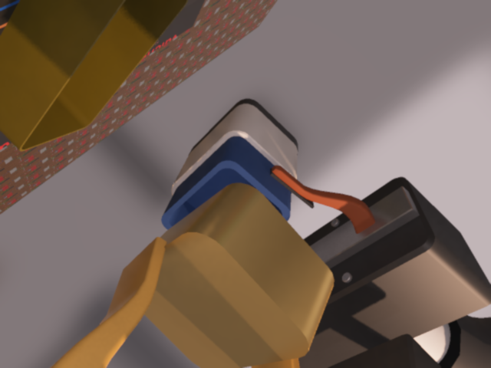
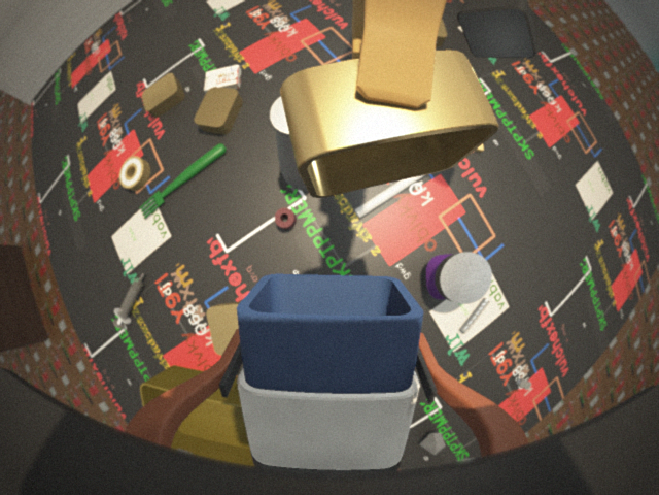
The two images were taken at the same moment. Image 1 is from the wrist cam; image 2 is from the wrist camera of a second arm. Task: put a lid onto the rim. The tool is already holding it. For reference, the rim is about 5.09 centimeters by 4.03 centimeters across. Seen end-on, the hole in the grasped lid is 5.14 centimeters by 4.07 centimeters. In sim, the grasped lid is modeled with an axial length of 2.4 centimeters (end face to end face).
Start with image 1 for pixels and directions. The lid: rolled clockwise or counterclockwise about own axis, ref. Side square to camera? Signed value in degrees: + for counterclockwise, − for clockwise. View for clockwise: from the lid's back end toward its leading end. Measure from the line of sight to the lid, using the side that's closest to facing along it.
-18.5

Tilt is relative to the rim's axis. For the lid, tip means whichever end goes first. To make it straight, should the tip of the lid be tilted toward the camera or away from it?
The tip should be tilted 6.8° away from the camera.

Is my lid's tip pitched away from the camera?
No.

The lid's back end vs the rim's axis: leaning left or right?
Left

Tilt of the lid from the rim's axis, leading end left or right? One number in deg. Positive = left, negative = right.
-18.1

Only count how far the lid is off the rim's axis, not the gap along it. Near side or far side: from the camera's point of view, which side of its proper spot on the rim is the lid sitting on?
Near side

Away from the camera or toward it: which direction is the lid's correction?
Away from the camera.

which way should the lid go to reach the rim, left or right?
left

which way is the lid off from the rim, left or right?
right

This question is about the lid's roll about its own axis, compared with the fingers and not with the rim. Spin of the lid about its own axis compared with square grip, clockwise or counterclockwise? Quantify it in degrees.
Counterclockwise, 3.4 degrees
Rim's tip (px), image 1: (223,218)
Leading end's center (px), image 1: (239,259)
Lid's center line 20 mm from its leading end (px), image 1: (208,303)
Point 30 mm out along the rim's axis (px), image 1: (210,265)
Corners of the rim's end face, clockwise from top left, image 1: (156,221), (227,155), (296,215), (220,269)
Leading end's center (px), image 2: (396,164)
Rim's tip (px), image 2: (330,292)
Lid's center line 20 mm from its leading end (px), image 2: (377,108)
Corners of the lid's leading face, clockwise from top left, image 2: (292,160), (510,121), (450,170), (312,201)
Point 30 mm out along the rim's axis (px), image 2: (332,195)
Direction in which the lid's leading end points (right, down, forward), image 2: [0.24, 0.97, -0.04]
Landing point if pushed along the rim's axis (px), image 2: (390,293)
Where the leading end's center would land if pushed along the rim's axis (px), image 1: (252,194)

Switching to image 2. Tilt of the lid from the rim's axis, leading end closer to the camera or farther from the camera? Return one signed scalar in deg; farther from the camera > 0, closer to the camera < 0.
-10.8

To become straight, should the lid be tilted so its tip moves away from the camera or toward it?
It should be tilted so its tip moves away from the camera.

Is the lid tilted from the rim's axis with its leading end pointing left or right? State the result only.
Right
